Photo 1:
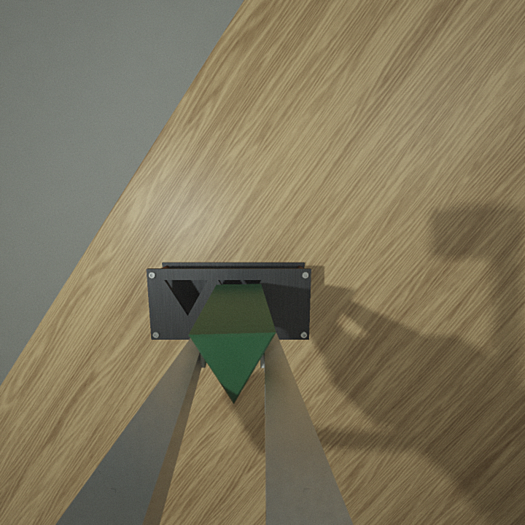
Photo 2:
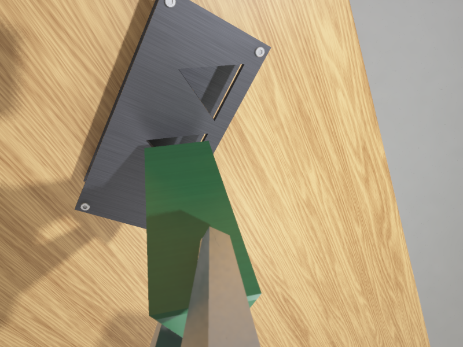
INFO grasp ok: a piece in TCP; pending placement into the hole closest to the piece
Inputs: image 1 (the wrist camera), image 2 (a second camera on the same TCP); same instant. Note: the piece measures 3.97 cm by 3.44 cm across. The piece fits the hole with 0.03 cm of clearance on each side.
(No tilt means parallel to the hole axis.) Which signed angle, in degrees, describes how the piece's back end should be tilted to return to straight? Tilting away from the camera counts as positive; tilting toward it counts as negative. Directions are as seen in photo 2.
-5°

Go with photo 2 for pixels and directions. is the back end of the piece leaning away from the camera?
yes

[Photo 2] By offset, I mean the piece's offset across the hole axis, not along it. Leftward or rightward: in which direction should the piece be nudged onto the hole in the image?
Rightward

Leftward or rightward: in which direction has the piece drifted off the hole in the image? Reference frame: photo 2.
Leftward
